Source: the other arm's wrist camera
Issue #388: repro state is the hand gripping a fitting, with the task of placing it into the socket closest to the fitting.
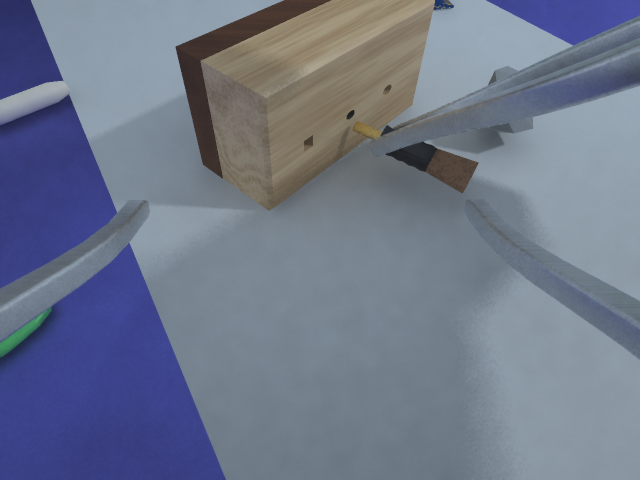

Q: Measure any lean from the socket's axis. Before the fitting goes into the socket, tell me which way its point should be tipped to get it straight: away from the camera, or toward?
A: Away
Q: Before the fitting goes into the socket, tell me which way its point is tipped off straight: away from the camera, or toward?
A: Toward
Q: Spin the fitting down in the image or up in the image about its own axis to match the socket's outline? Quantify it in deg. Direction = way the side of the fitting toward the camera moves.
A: Can't tell exactly from this view: somewhere between 34 deg up and 6 deg down. A closer look or another angle would help.
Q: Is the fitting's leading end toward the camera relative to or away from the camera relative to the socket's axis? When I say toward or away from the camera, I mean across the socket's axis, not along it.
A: away
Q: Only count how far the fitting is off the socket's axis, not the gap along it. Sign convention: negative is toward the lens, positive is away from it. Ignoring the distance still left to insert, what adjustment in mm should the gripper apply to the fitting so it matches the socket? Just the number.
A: -2.6
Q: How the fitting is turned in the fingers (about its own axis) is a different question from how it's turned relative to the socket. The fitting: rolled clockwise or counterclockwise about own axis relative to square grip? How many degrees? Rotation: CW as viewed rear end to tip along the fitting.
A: Hard to tell from this view: somewhere between 3 deg clockwise and 37 deg counterclockwise. I'd look again from closer, or from another side.
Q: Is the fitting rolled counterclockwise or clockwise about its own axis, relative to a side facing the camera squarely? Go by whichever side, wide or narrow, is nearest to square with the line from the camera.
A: clockwise
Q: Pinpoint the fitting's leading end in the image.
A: (354, 125)
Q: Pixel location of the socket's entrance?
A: (350, 114)
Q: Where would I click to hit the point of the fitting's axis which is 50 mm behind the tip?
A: (467, 176)
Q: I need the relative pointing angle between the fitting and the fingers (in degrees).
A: 50 deg
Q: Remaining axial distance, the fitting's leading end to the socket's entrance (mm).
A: 2.8 mm
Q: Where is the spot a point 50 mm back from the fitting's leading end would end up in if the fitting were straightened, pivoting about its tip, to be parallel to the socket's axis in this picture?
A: (460, 182)
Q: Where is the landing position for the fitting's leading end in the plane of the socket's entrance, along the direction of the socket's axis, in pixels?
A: (349, 122)
